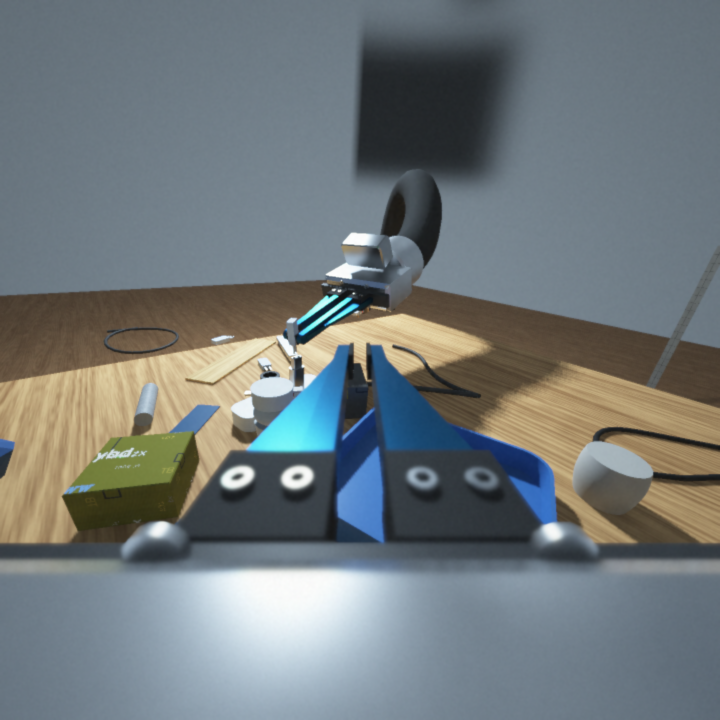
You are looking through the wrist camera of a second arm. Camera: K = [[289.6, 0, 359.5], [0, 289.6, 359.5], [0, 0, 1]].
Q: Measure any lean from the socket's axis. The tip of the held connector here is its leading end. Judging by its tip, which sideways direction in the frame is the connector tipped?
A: Right
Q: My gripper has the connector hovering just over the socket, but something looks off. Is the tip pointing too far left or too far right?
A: Too far right.
